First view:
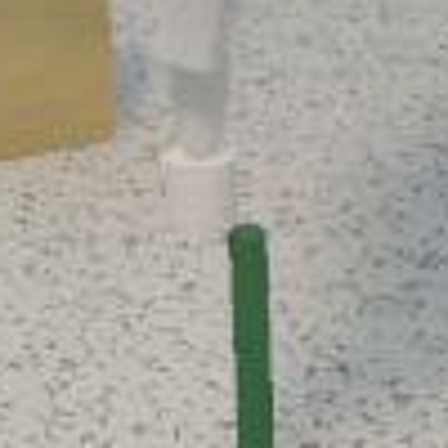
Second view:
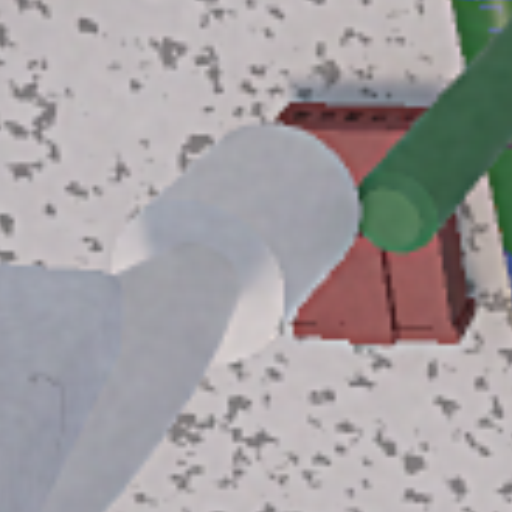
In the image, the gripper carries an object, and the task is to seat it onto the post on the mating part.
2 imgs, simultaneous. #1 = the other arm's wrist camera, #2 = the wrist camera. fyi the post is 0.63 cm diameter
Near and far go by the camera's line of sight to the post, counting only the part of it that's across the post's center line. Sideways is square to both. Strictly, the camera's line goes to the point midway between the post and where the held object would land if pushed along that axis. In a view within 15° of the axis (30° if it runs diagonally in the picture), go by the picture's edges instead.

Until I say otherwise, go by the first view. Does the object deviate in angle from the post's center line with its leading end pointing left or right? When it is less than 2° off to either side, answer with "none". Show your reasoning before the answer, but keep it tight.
Leading end at (202, 221)
20 mm back along its center line: (199, 102)
If it were straight, that would be at (195, 103)
The difference has a component of 3.2 px right
At about 6.33 px/mm, that's 3.2 / 6.33 = 0.5 mm
Its rear end leans asin(0.5 / 20) = 1° that way, so its leading end points left
=> none

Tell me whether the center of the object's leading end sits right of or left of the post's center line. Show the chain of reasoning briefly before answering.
Leading end at (202, 221), post at (247, 228)
Gap along the axis ≈ 0.9 mm
Pushed straight on, it lands at (202, 226)
Its miss has a component of 44.6 px left
Scale that way ≈ 6.11 px/mm
Offset = 44.6 / 6.11 = 7.3 mm
=> left

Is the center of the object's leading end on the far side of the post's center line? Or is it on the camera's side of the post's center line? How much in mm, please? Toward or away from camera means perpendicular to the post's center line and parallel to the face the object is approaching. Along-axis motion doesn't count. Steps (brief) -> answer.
The first view: leading end at (202, 221), post at (247, 228)
The second view: leading end at (280, 199), post at (388, 219)
Let g be the gap along the axis, d the offset away from the first view's camera, and s the offset to the right in the first view
s ≈ -7.3 mm
In the first view it looks 1.3 mm out along the axis: 0.93 g + 0.37 d + 0.01 s = 1.3
In the second view it looks 3.4 mm out along the axis: 0.63 g - 0.59 d - 0.51 s = 3.4
Solving: g = 0.9 mm, d = 1.5 mm
=> far side, 1.5 mm

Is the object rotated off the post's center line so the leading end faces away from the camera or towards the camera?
towards
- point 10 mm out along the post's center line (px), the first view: (245, 169)
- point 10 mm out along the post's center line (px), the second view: (319, 298)
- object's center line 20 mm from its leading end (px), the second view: (124, 358)
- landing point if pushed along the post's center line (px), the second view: (286, 192)
